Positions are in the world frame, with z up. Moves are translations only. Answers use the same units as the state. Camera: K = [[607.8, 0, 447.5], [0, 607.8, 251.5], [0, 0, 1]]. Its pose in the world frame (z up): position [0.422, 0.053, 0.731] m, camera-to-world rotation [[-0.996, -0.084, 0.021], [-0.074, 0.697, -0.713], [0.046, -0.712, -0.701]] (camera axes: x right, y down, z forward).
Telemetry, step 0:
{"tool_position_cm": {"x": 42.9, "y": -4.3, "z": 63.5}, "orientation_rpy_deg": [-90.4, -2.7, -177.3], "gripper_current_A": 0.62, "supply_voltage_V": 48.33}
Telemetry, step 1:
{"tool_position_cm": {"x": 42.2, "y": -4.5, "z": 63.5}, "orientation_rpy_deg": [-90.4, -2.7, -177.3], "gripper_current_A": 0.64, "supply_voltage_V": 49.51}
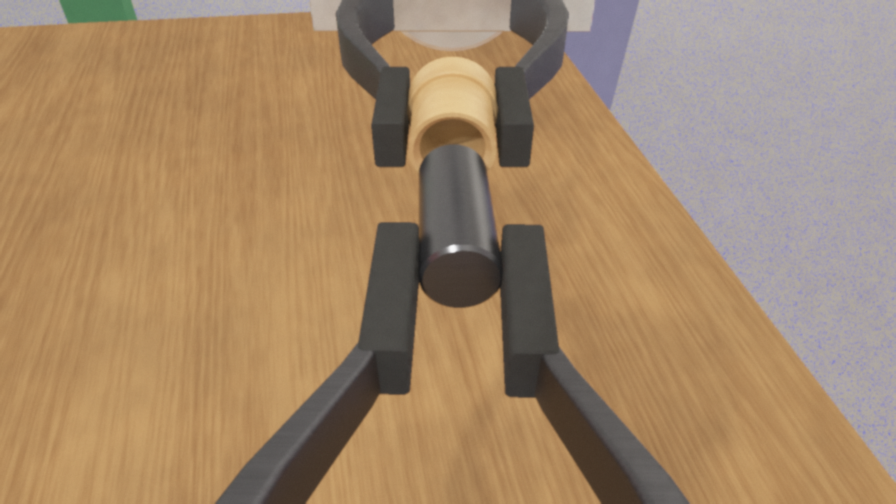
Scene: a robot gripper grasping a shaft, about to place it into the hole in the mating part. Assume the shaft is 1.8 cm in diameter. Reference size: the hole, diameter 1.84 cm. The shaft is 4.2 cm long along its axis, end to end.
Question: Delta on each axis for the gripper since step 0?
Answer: {"x": -0.7, "y": -0.2, "z": 0.0}

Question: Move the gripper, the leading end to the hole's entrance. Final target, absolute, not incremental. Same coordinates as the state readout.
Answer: {"x": 42.3, "y": -5.5, "z": 63.5}

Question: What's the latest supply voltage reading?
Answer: 49.51 V

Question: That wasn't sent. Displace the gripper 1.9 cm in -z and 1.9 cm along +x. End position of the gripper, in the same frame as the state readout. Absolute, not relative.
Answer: {"x": 44.1, "y": -4.5, "z": 61.6}
